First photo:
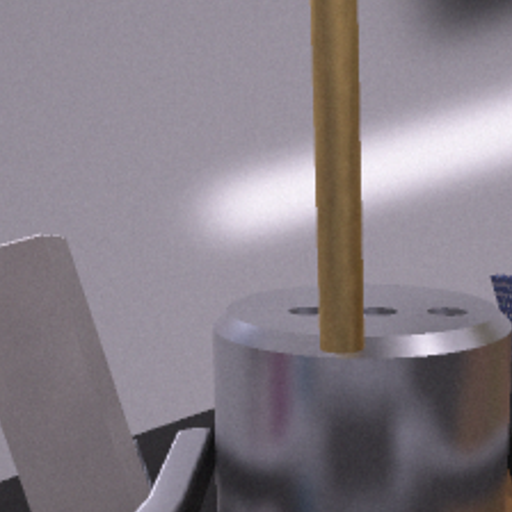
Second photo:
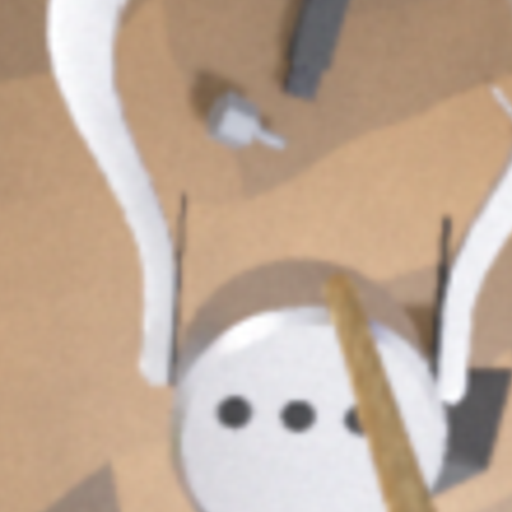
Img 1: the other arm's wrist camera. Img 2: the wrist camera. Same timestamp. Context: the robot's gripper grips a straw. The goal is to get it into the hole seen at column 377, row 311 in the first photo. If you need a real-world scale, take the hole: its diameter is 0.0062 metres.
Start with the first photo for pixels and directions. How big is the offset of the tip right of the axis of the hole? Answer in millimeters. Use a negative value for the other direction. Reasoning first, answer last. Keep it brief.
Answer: Tip at (342, 347), hole at (377, 311)
Gap along the axis ≈ 0.2 mm
Pushed straight in, it lands at (342, 349)
Its miss has a component of 34.7 px left
Scale that way ≈ 7.36 px/mm
Offset = 34.7 / 7.36 = 4.7 mm
Answer: -4.7

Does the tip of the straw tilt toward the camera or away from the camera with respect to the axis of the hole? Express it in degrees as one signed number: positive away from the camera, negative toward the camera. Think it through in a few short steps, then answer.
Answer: Tip at (342, 347)
30 mm back along its center line: (336, 89)
If it were straight, that would be at (342, 89)
The difference has a component of 0.4 px away from the camera
At about 1.19 px/mm, that's 0.4 / 1.19 = 0.3 mm
Its tail end leans asin(0.3 / 30) = 1° that way, so its tip points toward the camera
Answer: -1

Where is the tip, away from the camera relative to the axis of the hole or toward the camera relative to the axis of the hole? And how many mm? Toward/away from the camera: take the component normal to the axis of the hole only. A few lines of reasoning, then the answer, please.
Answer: The first photo: tip at (342, 347), hole at (377, 311)
The second photo: tip at (339, 288), hole at (298, 416)
Let g be the gap along the axis, d the offset away from the first photo's camera, and s the offset to the right in the first photo
s ≈ -4.7 mm
In the first photo it looks -4.4 mm out along the axis: 0.98 g + 0.2 d = -4.4
In the second photo it looks -19.7 mm out along the axis: 0.38 g + 0.91 d - 0.18 s = -19.7
Solving: g = 0.1 mm, d = -22.6 mm
Answer: toward, 22.6 mm
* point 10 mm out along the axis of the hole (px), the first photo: (378, 246)
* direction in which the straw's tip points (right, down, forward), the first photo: [0.02, 0.99, 0.13]
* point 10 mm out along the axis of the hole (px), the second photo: (301, 439)
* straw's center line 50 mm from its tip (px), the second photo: (377, 406)
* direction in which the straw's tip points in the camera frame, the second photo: [-0.18, -0.36, 0.91]
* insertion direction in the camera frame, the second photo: [-0.16, -0.35, 0.92]
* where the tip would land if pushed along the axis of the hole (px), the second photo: (339, 288)

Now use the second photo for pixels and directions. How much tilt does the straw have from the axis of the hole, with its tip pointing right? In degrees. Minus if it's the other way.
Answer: -1
